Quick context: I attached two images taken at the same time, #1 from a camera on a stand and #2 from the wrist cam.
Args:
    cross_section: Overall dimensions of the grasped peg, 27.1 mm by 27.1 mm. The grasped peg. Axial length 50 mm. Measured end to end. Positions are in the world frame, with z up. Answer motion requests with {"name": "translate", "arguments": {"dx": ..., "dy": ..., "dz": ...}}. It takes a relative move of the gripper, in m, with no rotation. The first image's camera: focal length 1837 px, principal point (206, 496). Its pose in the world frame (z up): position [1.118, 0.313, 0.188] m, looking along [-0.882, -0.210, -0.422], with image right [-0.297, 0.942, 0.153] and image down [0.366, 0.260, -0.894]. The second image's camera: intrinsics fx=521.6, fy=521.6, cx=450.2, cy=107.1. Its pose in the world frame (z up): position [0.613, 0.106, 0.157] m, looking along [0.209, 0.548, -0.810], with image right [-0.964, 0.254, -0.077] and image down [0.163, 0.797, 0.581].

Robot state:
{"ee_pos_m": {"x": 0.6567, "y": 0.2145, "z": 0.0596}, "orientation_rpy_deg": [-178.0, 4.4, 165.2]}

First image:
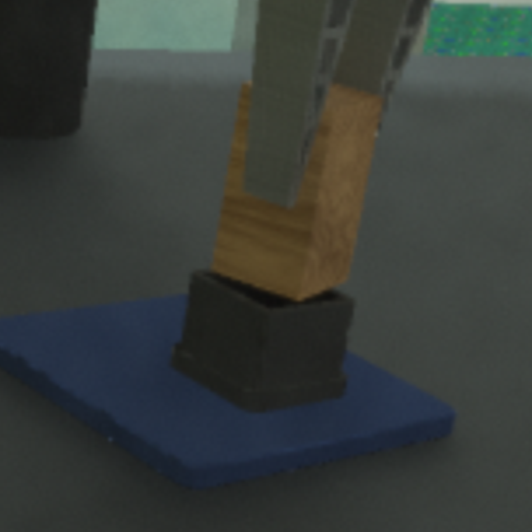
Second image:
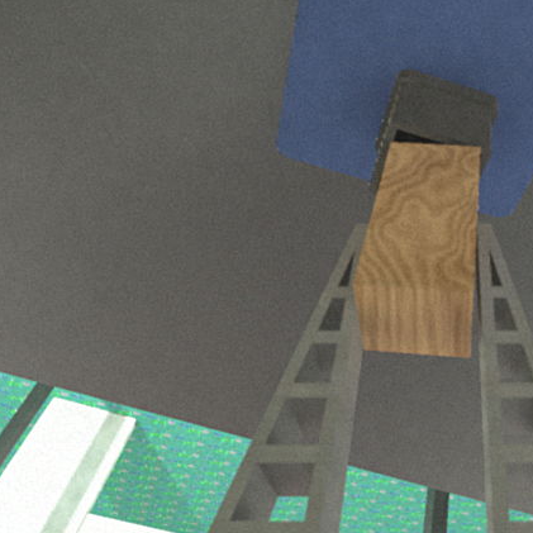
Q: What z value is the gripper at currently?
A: 0.0596
